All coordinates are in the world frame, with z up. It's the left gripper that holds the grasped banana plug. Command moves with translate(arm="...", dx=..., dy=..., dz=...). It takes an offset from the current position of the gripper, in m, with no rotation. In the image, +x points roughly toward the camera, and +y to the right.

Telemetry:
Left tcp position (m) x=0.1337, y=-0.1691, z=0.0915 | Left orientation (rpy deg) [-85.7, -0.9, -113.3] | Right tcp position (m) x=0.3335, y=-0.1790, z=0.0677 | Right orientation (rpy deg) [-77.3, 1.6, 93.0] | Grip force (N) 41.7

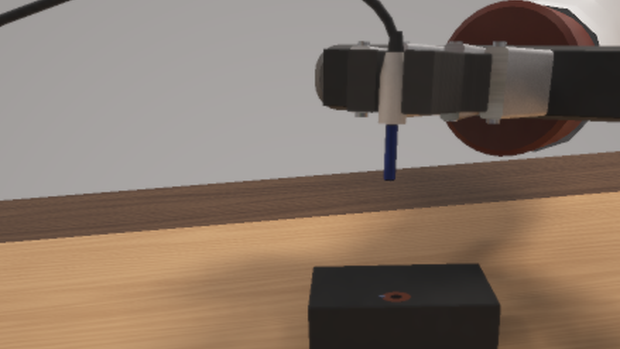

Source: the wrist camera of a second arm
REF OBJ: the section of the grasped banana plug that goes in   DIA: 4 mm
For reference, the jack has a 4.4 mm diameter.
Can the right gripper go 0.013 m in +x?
translate(arm="right", dx=0.0130, dy=0.0000, dz=0.0000)
